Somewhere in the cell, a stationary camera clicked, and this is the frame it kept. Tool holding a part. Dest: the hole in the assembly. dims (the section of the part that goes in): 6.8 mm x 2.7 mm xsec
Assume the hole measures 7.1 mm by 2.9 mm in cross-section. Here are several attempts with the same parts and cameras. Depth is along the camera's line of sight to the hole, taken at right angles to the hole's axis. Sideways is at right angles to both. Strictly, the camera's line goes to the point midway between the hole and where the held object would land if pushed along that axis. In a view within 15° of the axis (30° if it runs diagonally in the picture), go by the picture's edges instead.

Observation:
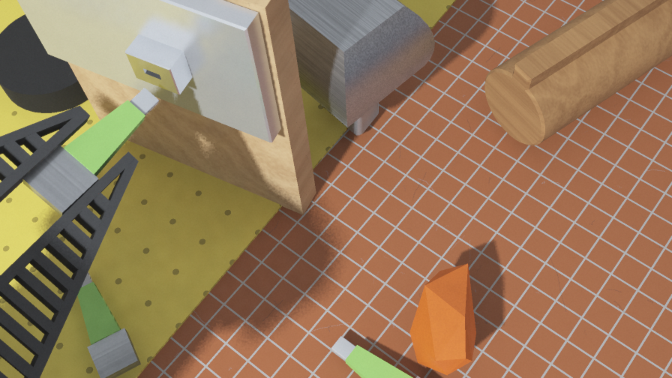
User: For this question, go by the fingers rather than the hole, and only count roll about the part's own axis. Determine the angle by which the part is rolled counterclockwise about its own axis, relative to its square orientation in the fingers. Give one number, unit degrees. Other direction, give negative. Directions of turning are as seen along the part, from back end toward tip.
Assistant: 8
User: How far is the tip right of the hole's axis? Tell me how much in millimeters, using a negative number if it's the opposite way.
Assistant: 4.1
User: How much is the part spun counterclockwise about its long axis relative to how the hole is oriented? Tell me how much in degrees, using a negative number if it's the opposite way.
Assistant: -25
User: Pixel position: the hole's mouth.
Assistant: (152, 74)
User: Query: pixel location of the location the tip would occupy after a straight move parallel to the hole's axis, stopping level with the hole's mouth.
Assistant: (162, 80)

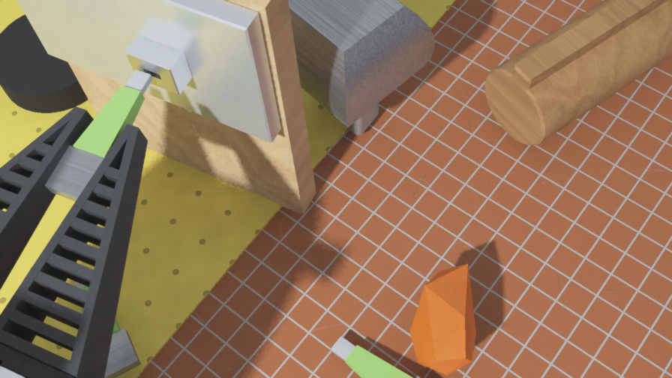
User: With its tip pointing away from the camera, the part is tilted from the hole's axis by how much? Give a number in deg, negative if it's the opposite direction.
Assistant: -2
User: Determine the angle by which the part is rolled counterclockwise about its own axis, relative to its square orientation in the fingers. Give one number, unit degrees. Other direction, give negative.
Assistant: 0
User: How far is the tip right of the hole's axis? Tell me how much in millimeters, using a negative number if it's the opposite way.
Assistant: -2.2
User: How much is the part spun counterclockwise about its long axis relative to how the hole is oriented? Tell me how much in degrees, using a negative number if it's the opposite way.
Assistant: 3
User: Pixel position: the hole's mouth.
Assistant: (152, 74)
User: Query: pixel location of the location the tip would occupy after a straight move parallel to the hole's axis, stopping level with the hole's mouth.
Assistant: (145, 72)

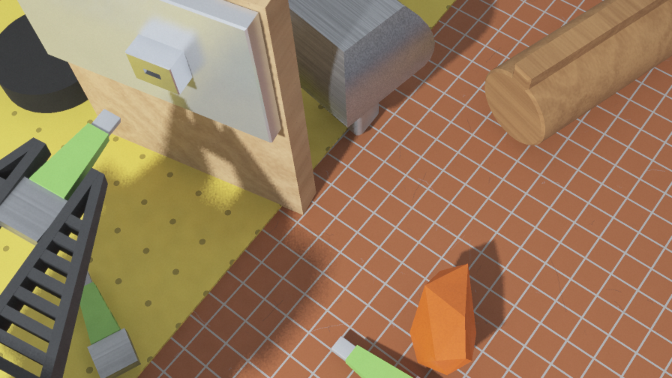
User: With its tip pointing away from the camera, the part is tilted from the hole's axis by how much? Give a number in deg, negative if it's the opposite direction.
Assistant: 3
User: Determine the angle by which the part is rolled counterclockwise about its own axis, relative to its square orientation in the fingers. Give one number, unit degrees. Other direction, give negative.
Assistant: 0
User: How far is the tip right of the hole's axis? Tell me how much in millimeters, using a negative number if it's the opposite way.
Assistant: -2.3
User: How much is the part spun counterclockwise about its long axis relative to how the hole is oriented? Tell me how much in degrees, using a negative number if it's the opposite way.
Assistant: -14
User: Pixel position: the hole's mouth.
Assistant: (152, 74)
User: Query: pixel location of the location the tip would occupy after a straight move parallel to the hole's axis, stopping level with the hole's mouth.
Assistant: (145, 71)

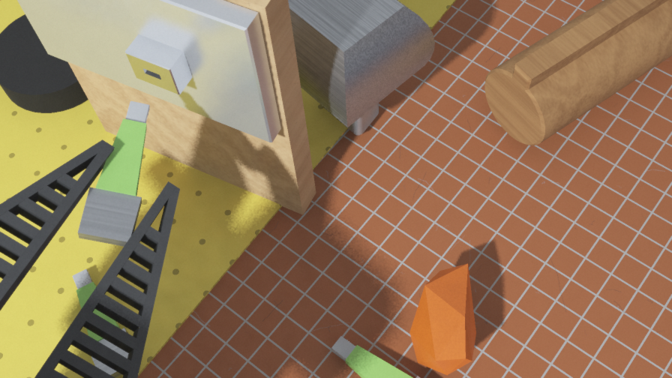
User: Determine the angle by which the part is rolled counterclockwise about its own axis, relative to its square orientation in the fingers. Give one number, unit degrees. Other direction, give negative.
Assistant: 11
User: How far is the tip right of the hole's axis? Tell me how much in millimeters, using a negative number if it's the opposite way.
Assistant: 2.9
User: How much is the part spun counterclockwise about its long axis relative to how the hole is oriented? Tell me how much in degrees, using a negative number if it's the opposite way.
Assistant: -17
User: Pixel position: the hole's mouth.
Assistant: (152, 74)
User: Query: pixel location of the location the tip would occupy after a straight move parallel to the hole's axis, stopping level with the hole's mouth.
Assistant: (157, 81)

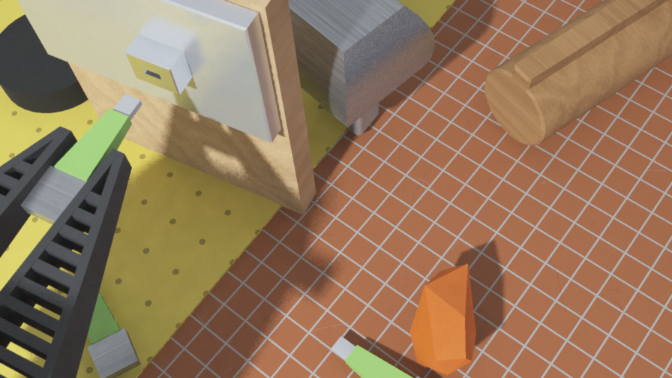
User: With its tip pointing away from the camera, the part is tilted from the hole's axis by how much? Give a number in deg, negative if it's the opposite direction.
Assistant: 0
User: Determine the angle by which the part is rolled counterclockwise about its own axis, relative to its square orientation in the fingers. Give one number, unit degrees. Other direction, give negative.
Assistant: 0
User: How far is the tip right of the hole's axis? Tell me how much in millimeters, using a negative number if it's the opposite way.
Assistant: 0.0
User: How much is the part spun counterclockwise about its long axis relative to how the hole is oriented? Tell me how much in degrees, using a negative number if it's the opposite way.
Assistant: 0
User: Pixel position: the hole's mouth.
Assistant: (152, 74)
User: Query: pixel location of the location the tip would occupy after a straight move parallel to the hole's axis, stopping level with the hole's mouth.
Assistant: (152, 74)

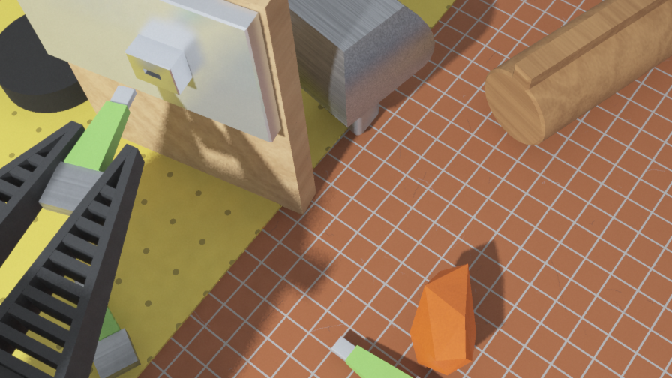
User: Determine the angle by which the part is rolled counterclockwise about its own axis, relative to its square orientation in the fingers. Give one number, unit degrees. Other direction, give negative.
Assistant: 0
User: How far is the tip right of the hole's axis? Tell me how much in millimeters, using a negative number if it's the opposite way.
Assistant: -3.6
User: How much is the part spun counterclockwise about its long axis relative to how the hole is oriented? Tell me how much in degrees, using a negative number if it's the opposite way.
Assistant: 0
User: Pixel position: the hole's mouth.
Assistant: (152, 74)
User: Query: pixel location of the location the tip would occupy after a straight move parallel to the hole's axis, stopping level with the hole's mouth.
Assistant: (136, 76)

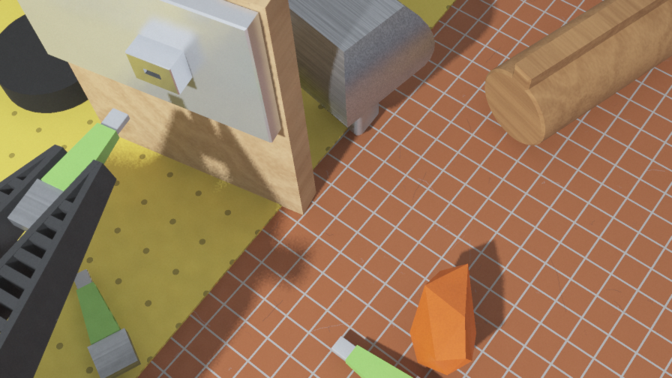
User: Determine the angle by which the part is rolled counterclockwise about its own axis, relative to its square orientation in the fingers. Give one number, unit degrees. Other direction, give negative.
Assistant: -17
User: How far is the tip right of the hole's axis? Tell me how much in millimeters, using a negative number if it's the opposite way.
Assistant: -0.4
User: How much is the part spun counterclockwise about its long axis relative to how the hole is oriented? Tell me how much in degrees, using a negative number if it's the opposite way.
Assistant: 0
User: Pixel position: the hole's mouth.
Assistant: (152, 74)
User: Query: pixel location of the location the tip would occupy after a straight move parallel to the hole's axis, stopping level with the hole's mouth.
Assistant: (147, 79)

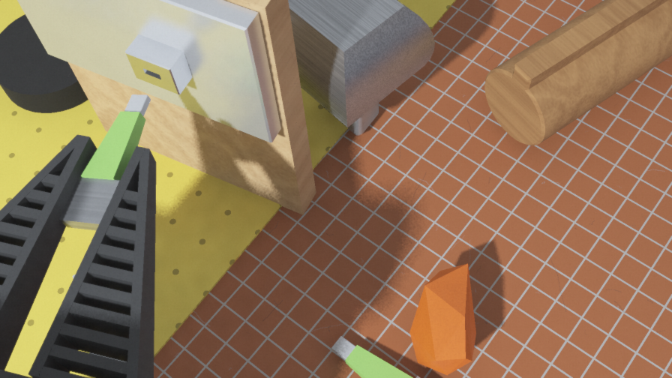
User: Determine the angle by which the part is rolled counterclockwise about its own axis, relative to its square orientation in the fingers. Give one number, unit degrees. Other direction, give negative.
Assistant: 14
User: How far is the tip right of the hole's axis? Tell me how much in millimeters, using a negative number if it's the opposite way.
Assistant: 1.7
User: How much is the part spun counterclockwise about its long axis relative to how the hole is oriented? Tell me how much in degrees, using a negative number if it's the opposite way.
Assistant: 14
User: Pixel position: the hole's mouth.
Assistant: (152, 74)
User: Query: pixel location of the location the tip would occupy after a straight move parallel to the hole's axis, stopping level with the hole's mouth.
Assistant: (155, 78)
